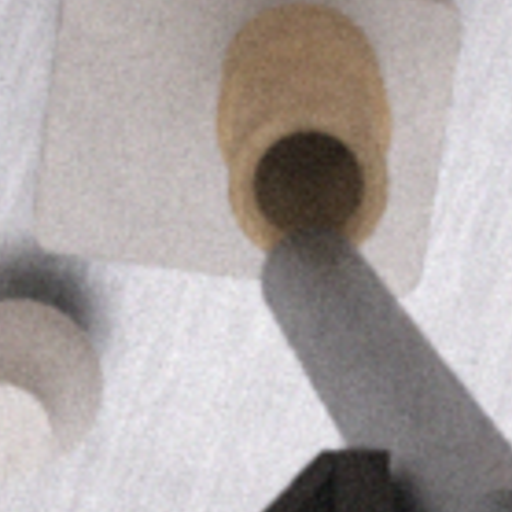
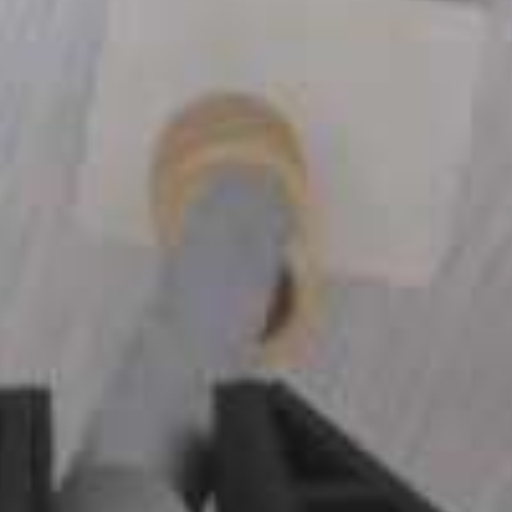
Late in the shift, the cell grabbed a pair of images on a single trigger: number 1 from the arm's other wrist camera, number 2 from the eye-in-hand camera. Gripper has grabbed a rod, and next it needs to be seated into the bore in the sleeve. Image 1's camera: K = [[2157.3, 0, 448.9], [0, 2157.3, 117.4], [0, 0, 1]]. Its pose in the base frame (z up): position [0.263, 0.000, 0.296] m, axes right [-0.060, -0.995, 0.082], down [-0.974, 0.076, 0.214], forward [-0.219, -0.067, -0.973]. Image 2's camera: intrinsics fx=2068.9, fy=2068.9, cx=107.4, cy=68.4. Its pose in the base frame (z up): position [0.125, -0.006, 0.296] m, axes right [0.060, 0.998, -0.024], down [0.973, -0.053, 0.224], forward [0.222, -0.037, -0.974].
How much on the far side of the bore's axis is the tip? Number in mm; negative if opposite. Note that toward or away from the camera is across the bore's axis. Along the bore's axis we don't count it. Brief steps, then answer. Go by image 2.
Image 2: tip at (242, 221), bore at (243, 301)
Image 1: tip at (313, 278), bore at (308, 187)
Let g be the gap along the axis, d the offset away from image 2's camera, and s the offset to the right in image 2
s ≈ 1.0 mm
In image 2 it looks -9.0 mm out along the axis: 0.33 g + 0.94 d - 0.01 s = -9.0
In image 1 it looks 10.0 mm out along the axis: 0.25 g - 0.97 d + 0.07 s = 10.0
Solving: g = 1.1 mm, d = -10.0 mm
Final answer: -10.0
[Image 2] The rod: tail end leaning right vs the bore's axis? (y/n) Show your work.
Tip at (242, 221)
50 mm back along its center line: (176, 388)
If it were straight, that would be at (264, 384)
The difference has a component of 87.2 px left
At about 11.02 px/mm, that's 87.2 / 11.02 = 7.9 mm
Its tail end leans asin(7.9 / 50) = 9° that way, so its tip points right
Final answer: No
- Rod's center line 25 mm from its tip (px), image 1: (358, 346)
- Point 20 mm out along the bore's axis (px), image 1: (312, 236)
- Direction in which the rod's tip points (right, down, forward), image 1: [-0.24, -0.19, 0.95]
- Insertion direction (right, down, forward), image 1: [-0.08, -0.21, 0.97]
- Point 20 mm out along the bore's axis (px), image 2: (250, 363)
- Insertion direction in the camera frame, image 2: [0.02, -0.22, 0.97]
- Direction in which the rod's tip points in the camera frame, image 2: [0.18, -0.23, 0.96]
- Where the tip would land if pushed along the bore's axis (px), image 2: (242, 218)
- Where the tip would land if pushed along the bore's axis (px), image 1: (313, 276)
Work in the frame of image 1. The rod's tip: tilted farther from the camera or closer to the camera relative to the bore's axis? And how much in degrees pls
0°
